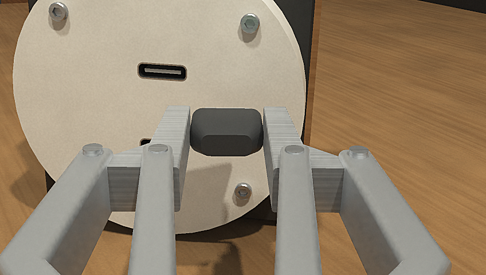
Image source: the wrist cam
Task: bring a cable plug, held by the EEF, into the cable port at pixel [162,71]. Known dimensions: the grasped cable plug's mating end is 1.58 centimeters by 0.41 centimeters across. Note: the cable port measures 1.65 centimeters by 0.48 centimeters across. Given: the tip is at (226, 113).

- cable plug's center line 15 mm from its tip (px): (226, 130)
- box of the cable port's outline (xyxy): [138, 63, 185, 80]
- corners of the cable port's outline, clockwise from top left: (138, 63), (185, 66), (185, 80), (138, 76)
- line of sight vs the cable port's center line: 21.3°
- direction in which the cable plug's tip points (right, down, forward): [-0.02, -0.39, 0.92]
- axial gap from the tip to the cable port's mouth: 12.6 mm
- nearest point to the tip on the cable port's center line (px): (152, 81)
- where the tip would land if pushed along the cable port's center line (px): (232, 101)
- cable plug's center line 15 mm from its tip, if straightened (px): (219, 129)
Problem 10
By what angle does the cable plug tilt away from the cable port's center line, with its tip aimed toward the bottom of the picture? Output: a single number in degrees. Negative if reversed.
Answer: -1.4
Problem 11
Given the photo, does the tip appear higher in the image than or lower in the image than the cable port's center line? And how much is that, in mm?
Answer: lower, 9.7 mm
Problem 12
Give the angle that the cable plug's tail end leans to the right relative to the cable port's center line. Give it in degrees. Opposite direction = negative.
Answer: 8.5
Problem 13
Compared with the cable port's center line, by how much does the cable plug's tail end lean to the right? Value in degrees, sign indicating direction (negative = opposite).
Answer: 8.5
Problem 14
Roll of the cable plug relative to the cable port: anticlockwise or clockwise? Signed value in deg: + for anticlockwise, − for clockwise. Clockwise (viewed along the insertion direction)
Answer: 0.9
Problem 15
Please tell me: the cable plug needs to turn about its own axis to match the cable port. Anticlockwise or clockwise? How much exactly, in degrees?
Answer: clockwise, 0.9°
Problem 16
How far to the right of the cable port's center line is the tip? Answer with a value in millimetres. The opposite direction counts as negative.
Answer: 24.3
